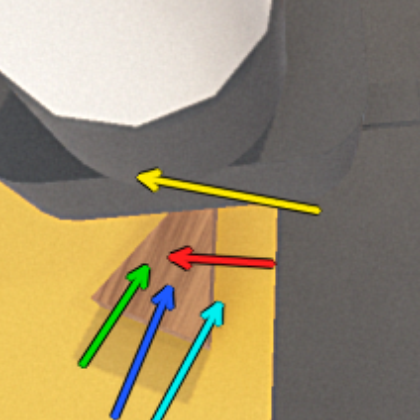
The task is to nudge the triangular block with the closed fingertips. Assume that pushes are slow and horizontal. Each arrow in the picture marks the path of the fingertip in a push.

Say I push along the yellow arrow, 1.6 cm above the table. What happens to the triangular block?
It slides, and turns counterclockwise by about 45° (seen from above).
